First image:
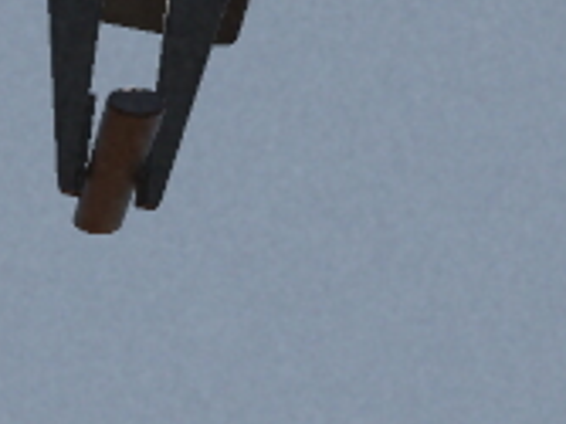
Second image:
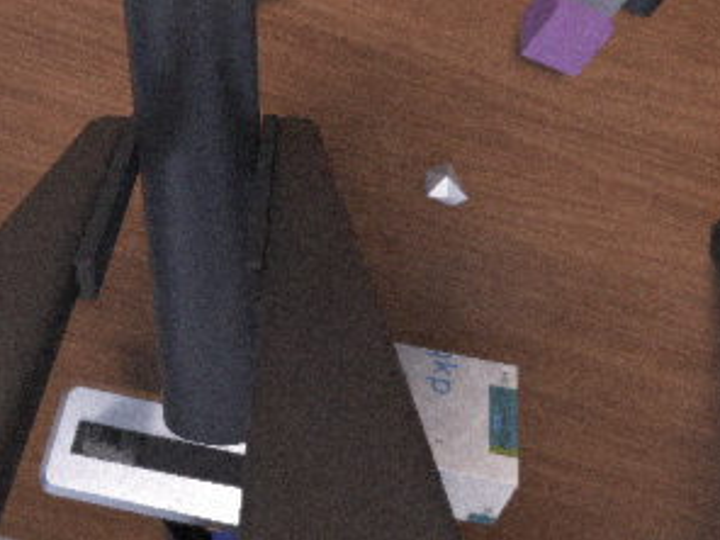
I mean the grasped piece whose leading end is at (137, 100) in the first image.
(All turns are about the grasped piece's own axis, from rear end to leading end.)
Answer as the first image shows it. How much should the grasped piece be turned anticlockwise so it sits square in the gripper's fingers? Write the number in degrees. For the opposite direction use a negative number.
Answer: -7
